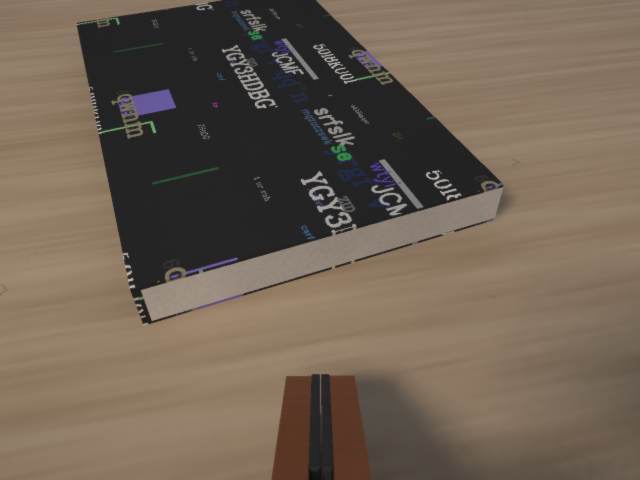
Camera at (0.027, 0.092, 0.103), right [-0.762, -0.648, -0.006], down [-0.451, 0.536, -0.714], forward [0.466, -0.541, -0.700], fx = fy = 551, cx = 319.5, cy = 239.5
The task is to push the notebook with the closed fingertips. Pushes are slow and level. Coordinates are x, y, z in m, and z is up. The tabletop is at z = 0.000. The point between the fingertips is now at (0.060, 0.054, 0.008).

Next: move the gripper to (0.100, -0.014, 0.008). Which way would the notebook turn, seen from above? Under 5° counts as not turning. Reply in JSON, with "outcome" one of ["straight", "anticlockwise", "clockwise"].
{"outcome": "anticlockwise"}

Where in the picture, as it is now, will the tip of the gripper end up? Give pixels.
(367, 165)
